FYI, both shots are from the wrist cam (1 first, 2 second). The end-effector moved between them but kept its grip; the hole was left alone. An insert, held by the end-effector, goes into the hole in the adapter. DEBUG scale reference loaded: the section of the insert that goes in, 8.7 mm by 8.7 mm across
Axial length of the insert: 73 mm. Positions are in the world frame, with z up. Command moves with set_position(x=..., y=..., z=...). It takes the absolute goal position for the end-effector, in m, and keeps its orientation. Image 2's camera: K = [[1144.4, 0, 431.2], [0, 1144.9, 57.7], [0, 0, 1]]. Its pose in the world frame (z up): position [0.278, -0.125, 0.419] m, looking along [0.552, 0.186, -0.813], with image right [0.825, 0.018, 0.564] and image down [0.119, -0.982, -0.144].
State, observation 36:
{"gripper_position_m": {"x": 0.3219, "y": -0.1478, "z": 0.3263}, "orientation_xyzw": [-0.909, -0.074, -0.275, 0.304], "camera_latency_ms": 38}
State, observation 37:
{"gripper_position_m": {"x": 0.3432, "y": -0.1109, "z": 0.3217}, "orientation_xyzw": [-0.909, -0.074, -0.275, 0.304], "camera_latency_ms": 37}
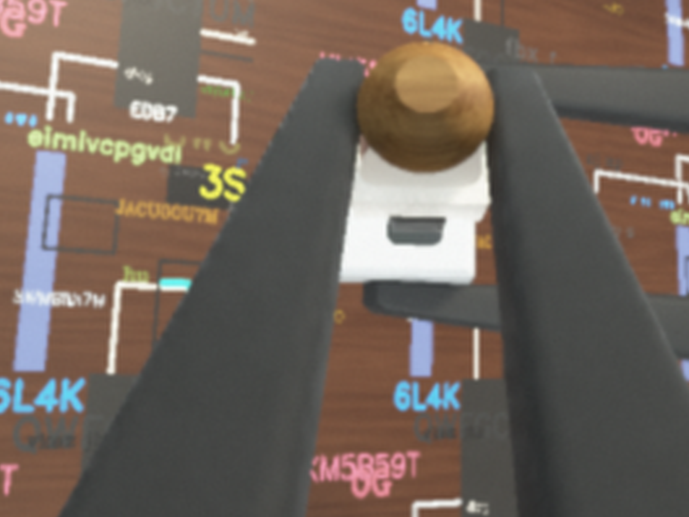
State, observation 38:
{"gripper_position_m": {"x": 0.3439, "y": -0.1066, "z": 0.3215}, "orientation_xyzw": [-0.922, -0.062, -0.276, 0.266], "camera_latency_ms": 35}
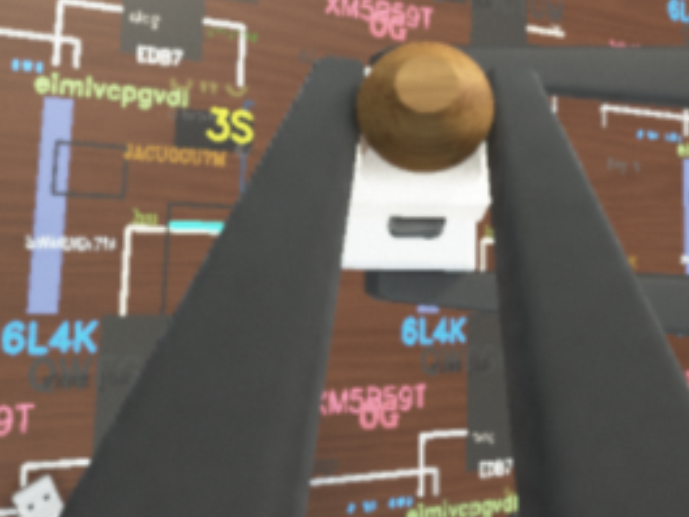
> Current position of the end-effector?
{"x": 0.3439, "y": -0.1066, "z": 0.3215}

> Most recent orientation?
[-0.922, -0.062, -0.276, 0.266]

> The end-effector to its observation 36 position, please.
set_position(x=0.3219, y=-0.1478, z=0.3263)

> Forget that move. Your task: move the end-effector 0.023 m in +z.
set_position(x=0.3439, y=-0.1066, z=0.3445)
